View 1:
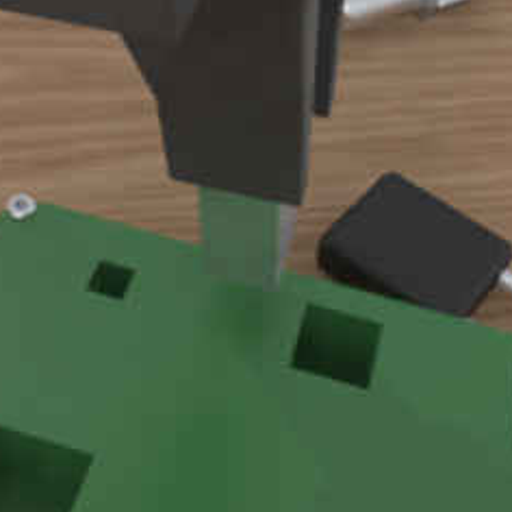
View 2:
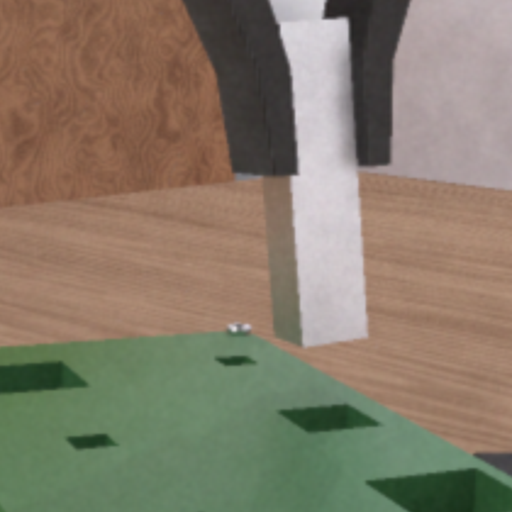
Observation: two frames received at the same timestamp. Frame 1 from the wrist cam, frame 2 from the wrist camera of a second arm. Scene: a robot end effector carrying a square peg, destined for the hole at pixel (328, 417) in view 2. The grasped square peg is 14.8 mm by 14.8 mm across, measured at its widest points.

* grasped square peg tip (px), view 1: [250, 253]

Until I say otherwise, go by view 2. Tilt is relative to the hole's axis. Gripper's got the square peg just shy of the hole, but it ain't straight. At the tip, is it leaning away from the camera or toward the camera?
Toward
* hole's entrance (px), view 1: [336, 344]
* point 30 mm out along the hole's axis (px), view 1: [363, 253]
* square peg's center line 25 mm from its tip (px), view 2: [312, 218]

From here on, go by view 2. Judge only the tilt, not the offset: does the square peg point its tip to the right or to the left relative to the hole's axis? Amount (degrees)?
6° right

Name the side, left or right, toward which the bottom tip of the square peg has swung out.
right

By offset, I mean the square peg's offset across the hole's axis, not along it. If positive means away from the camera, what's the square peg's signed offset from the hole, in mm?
+23 mm

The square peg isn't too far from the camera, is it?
Yes, it is.

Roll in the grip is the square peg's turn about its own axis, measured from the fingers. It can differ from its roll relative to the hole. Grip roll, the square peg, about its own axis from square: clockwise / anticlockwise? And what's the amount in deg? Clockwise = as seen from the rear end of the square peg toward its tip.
0°
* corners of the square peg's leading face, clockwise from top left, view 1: [225, 216], [294, 232], [276, 291], [204, 274]

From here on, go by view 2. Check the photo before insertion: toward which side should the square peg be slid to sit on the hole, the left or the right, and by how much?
The right, 2 mm

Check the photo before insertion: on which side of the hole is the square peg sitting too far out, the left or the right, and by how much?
The left, 2 mm
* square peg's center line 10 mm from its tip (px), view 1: [249, 223]

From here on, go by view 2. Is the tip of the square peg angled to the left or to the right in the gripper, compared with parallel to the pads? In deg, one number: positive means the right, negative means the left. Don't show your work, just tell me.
0
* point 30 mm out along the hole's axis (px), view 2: [334, 268]
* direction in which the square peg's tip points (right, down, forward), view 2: [0.07, 0.97, 0.22]
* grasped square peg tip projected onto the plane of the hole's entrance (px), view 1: [245, 285]
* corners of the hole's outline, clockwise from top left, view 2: [274, 410], [347, 403], [384, 425], [308, 433]
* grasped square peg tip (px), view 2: [320, 337]
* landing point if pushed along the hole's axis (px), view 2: [318, 387]
